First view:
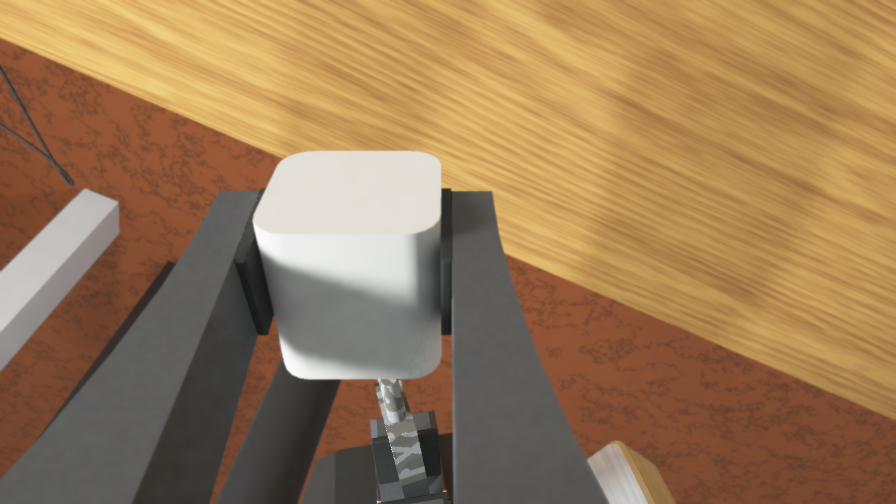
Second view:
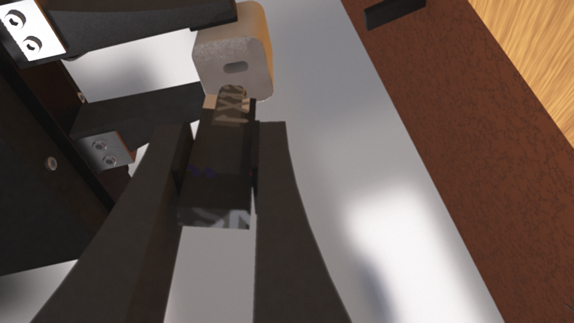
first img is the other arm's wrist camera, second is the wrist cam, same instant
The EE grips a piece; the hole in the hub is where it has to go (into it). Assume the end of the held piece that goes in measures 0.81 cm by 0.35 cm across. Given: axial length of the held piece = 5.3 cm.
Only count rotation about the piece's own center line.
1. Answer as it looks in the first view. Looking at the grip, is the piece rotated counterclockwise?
Yes
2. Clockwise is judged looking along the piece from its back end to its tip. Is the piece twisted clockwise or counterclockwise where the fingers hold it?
Clockwise
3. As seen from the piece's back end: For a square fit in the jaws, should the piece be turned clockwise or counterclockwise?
Counterclockwise
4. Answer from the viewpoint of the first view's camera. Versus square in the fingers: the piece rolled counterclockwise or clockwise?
Counterclockwise
